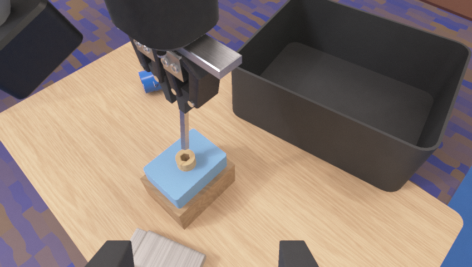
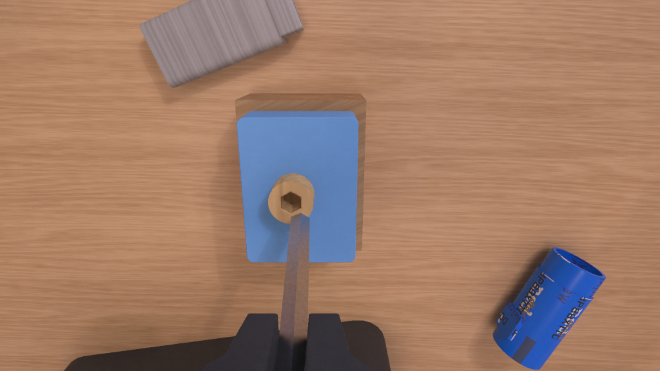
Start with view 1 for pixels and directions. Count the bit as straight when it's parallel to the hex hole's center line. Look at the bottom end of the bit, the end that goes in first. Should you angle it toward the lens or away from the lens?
away
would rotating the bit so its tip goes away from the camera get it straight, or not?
yes
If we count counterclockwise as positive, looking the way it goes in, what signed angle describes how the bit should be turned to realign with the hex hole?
7°
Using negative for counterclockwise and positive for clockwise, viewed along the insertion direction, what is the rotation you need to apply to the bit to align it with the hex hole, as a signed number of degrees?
-7°
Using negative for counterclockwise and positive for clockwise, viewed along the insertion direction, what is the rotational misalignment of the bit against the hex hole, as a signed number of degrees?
+7°
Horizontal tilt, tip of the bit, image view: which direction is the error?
Left
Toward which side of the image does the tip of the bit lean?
Left
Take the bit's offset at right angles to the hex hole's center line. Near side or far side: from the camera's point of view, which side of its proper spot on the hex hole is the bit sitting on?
Far side
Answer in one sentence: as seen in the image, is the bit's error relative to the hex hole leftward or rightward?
Its error is rightward.
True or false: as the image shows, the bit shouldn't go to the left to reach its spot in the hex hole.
False
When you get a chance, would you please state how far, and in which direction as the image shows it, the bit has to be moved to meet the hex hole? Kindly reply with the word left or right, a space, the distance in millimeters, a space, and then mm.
left 1.9 mm
